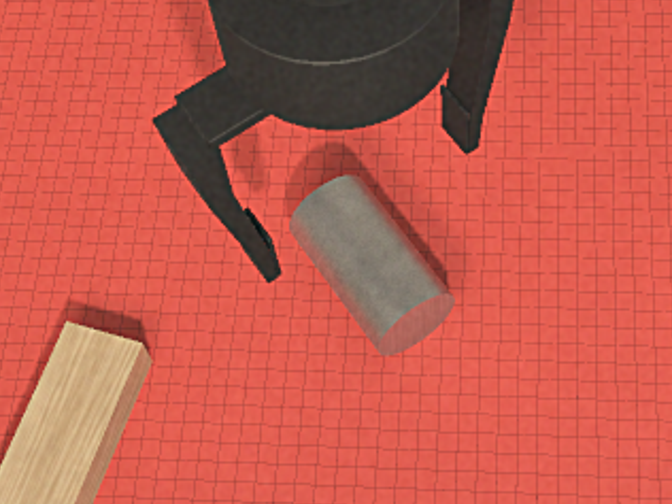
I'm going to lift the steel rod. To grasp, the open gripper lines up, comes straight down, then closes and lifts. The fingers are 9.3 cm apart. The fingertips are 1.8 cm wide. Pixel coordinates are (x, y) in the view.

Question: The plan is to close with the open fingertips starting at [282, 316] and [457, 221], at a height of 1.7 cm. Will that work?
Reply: Yes.
